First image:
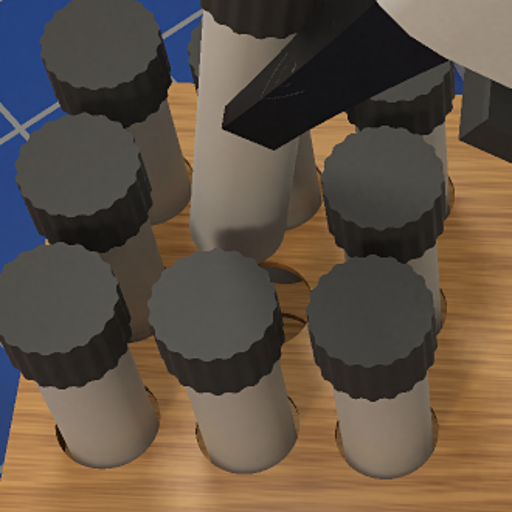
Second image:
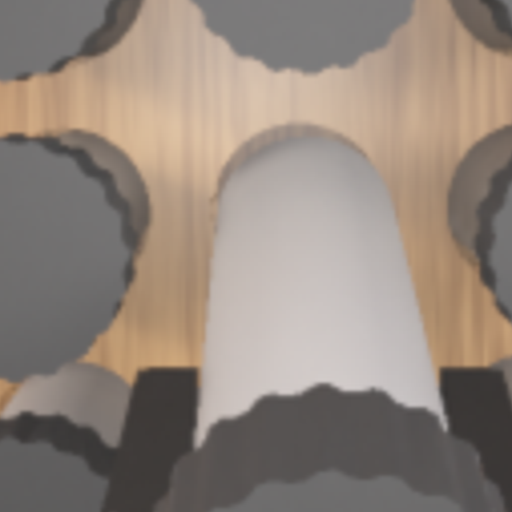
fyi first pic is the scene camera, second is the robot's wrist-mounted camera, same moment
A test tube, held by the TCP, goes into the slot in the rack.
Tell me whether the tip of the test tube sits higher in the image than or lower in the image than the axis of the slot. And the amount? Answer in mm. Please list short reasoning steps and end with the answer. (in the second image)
Tip at [305, 220], slot at [299, 210]
Gap along the axis ≈ 29.1 mm
Pushed straight in, it lands at [299, 197]
Its miss has a component of 12.3 px up in the image
Scale that way ≈ 8.87 px/mm
Offset = 12.3 / 8.87 = 1.4 mm
Answer: 1.4 mm higher
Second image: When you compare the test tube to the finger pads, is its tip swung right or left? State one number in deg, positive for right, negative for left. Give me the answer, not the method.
0
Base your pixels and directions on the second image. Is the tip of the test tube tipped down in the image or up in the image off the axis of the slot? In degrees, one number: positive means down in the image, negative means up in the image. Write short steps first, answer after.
Tip at [305, 220]
50 mm back along its center line: [318, 401]
If it were straight, that would be at [320, 281]
The difference has a component of 122.4 px down in the image
At about 13.82 px/mm, that's 122.4 / 13.82 = 8.9 mm
Its back end leans asin(8.9 / 50) = 10° that way, so its tip points up in the image
Answer: -10
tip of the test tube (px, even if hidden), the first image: [237, 228]
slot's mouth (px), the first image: [262, 304]
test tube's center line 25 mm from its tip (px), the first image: [245, 157]
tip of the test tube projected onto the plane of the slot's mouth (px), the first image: [255, 303]
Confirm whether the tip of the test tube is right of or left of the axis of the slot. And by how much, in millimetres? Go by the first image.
1.3 mm left
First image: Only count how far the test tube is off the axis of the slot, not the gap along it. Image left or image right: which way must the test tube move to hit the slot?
Image right
